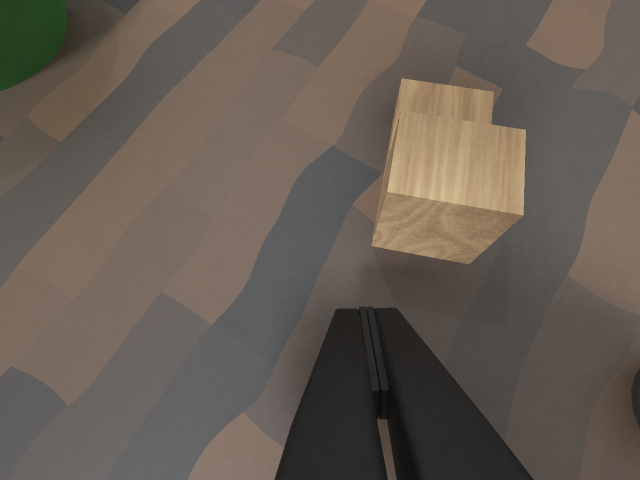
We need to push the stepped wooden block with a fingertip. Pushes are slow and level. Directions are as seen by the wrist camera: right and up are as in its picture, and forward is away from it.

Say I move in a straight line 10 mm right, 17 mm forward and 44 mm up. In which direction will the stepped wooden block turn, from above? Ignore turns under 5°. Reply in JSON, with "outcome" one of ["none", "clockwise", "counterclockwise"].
{"outcome": "clockwise"}

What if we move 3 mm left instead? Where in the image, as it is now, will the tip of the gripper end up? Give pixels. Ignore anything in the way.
(355, 319)

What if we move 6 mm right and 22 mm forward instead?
(373, 307)

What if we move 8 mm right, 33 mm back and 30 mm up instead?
(414, 221)

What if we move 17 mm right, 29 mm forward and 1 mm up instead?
(400, 302)

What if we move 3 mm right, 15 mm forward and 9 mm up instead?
(370, 285)
